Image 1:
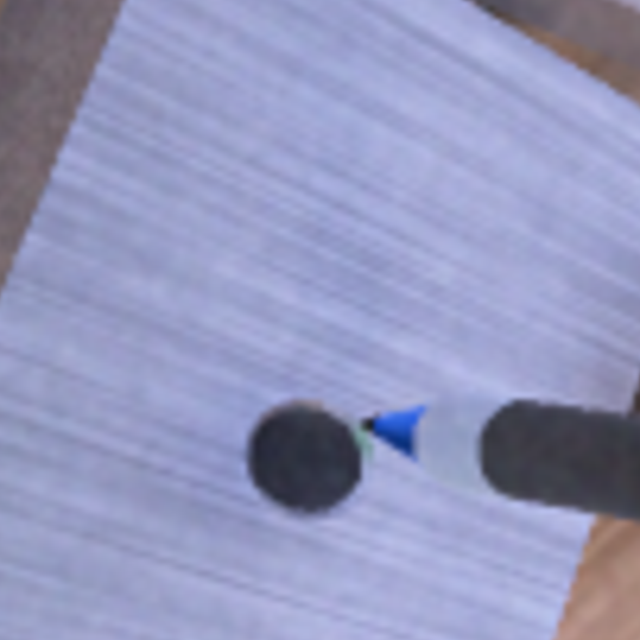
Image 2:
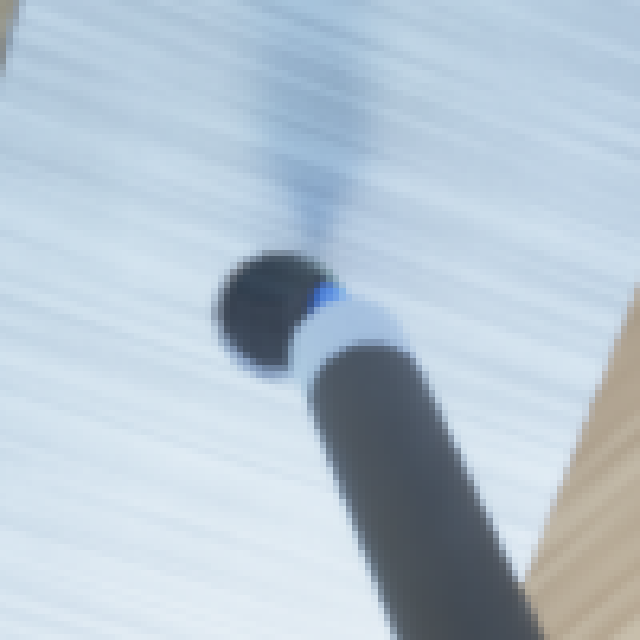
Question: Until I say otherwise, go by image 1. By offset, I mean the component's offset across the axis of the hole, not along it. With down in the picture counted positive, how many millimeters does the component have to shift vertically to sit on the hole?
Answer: 3 mm
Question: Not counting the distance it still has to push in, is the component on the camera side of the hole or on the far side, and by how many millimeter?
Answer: On the far side, 4 mm.
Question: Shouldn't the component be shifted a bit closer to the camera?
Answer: Yes
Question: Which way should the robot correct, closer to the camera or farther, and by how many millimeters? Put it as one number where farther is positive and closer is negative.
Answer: -4 mm
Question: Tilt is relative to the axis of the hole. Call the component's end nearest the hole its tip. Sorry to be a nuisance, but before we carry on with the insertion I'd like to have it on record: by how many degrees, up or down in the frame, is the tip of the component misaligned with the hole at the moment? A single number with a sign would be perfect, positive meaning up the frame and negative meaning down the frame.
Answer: +7°
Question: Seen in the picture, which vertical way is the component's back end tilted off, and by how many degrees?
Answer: Down, 7°
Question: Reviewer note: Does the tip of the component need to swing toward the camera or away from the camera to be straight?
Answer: The tip needs to swing 5° away from the camera.
